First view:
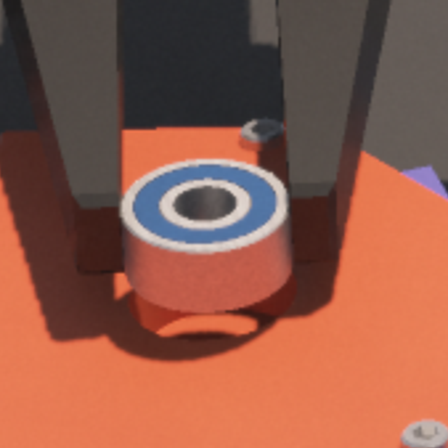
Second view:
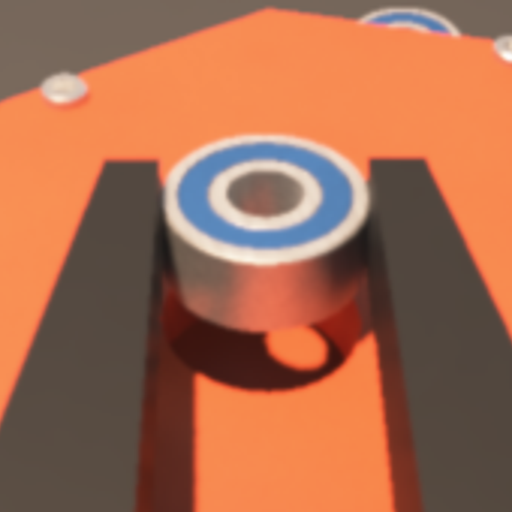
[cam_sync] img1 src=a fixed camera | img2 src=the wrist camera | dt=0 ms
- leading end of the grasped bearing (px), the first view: (208, 264)
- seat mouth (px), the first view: (213, 294)
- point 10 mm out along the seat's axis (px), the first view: (205, 231)
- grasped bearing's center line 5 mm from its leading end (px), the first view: (206, 233)
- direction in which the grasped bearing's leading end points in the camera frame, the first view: [-0.02, 0.83, 0.55]
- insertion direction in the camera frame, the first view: [0.04, 0.85, 0.52]
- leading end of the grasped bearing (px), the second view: (264, 262)
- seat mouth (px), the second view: (261, 318)
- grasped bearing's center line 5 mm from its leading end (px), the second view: (265, 227)
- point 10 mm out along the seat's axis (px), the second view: (267, 254)
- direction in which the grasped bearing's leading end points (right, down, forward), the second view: [0.01, 0.80, 0.60]
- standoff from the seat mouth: 6.4 mm
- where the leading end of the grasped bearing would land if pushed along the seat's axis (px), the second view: (261, 302)
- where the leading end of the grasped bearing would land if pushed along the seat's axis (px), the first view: (213, 304)
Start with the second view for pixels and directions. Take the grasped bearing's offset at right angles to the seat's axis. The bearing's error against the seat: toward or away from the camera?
Away
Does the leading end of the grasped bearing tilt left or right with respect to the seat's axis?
right
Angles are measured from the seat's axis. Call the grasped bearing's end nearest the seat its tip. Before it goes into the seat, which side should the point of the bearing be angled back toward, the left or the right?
It should be angled back toward the left.
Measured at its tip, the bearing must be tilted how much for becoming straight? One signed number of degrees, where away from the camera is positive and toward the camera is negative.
+2°
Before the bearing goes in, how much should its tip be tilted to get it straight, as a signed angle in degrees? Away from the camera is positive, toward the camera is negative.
+2°
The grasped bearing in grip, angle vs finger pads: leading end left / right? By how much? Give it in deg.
0 deg
